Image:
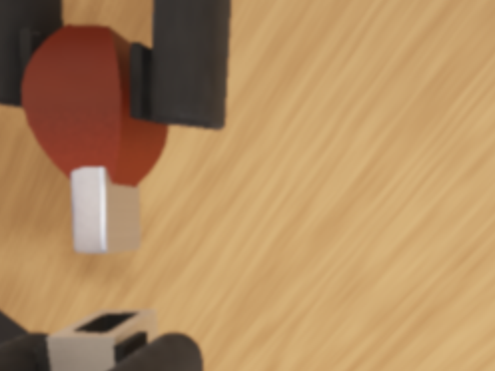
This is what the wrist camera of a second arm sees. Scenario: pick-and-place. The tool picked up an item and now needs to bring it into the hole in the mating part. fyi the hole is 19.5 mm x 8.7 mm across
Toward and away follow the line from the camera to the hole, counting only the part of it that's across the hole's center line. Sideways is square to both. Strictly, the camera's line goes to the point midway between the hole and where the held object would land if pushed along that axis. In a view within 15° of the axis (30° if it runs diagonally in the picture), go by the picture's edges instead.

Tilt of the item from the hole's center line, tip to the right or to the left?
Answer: left

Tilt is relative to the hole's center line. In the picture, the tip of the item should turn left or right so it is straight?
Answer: right

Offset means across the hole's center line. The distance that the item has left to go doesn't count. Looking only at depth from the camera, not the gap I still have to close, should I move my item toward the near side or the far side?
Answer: Toward the far side.

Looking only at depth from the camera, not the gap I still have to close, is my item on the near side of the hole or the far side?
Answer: It's on the near side.

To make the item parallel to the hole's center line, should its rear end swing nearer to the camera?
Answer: yes
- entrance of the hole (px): [106, 322]
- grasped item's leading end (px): [107, 250]
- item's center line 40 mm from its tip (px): [101, 58]
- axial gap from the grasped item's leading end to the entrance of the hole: 17.1 mm
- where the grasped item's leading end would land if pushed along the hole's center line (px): [115, 326]
